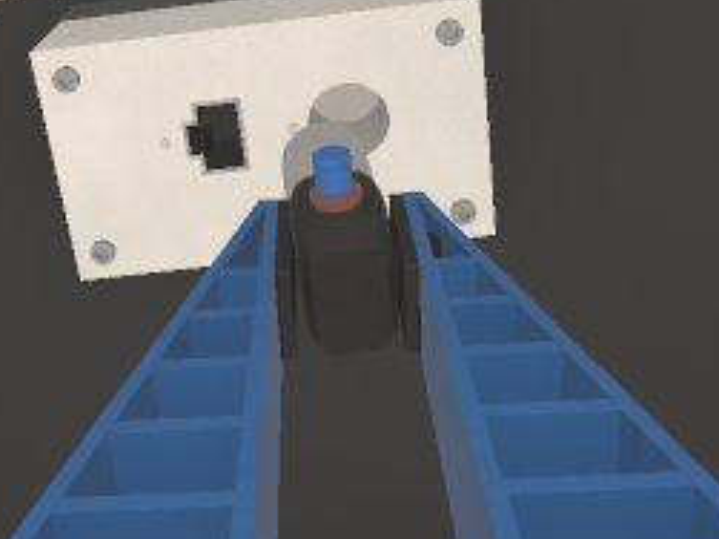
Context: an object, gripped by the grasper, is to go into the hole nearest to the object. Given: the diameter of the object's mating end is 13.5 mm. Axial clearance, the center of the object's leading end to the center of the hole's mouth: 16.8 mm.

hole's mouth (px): (348, 121)
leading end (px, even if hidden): (323, 159)
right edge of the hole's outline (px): (389, 117)
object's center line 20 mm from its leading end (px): (335, 219)
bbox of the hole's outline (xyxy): [308, 82, 389, 159]
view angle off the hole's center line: 20 deg
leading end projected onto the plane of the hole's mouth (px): (321, 124)
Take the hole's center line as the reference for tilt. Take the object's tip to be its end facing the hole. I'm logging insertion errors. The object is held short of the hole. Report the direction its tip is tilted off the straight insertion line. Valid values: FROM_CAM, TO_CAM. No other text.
TO_CAM
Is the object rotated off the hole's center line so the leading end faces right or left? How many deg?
3 deg left
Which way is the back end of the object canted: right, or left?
It's canted right.
